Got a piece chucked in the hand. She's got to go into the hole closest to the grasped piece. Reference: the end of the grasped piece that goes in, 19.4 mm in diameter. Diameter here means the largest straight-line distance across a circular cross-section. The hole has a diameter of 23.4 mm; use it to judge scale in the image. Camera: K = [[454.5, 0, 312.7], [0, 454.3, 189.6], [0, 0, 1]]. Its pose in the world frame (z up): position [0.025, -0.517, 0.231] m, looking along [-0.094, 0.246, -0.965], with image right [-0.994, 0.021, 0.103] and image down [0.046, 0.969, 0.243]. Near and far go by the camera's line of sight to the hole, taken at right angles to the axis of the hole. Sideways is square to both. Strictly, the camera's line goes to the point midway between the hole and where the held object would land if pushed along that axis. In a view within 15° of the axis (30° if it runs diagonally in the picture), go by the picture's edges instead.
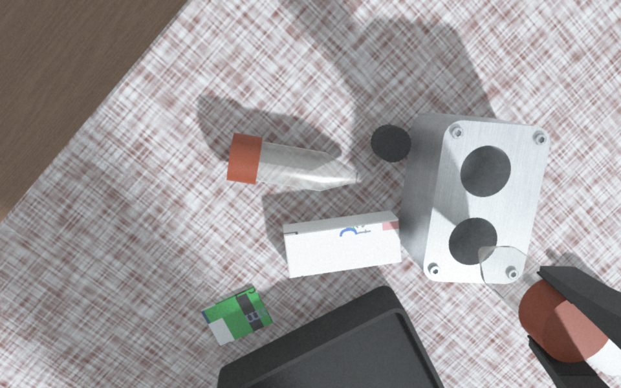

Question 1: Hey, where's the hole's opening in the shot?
[473, 241]
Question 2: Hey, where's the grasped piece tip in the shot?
[483, 251]
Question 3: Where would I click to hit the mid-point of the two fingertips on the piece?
[548, 304]
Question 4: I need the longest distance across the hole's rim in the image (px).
51
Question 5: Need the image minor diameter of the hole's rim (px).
45
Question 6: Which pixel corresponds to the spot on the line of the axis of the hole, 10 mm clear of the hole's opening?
[483, 249]
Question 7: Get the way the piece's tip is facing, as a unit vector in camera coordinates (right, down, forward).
[-0.10, -0.25, 0.96]
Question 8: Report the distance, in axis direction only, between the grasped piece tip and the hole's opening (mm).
8
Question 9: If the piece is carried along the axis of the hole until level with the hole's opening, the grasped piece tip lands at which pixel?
[475, 244]
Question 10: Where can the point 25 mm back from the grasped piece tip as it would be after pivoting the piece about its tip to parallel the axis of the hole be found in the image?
[513, 275]
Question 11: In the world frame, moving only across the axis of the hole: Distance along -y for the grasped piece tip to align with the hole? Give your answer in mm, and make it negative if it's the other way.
2
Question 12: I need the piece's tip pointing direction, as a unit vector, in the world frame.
[0.00, -0.01, -1.00]
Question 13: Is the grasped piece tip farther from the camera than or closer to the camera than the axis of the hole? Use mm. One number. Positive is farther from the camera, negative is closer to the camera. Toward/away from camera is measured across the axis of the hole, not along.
2
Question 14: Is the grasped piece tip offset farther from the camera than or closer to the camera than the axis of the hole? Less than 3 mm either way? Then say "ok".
ok
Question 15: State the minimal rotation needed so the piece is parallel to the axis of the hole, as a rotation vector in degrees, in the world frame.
[0, 0, 0]
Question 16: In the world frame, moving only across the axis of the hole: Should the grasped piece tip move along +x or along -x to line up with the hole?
+x
